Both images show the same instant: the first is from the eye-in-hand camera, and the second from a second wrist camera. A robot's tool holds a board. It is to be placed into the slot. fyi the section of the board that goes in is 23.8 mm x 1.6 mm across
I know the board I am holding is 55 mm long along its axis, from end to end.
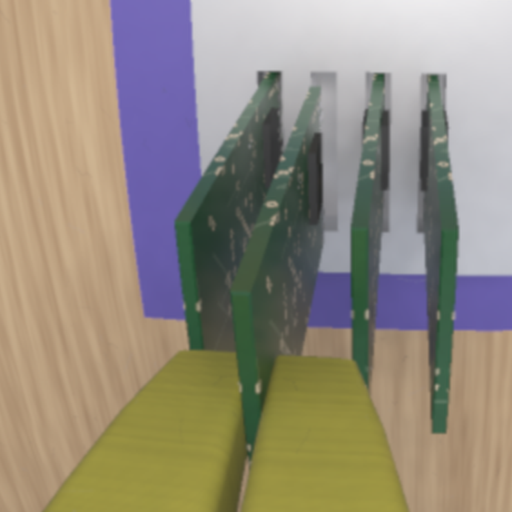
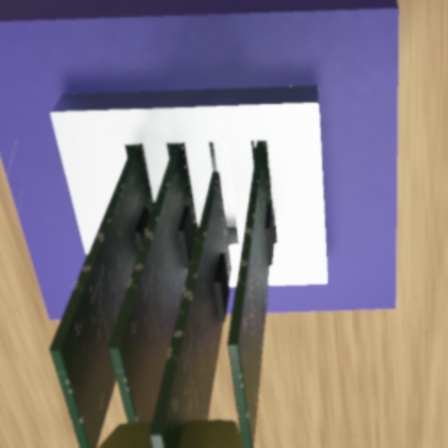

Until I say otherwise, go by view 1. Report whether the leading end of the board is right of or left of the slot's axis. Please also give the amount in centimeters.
Left, 0.06 cm
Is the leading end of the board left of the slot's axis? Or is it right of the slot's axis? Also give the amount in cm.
Left, 0.06 cm
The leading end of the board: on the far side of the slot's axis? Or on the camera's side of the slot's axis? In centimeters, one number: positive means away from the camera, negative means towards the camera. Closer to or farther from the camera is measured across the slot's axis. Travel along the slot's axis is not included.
-0.08
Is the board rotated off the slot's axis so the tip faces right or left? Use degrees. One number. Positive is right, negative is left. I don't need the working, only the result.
0
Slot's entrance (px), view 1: (324, 154)
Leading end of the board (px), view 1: (317, 165)
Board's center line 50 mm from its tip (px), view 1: (260, 379)
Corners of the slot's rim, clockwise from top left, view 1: (310, 71), (336, 71), (338, 231), (314, 230)
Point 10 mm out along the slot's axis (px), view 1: (317, 179)
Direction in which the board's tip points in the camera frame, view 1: [0.02, -0.32, 0.95]
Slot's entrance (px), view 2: (224, 195)
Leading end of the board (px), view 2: (222, 221)
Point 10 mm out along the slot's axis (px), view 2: (218, 227)
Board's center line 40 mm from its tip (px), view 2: (188, 396)
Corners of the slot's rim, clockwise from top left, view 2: (207, 141), (227, 140), (240, 245), (221, 245)
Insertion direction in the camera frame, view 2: [-0.02, -0.49, 0.87]
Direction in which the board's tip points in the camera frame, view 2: [-0.01, -0.49, 0.87]
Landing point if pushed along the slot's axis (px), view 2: (226, 198)
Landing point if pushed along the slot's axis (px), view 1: (322, 148)
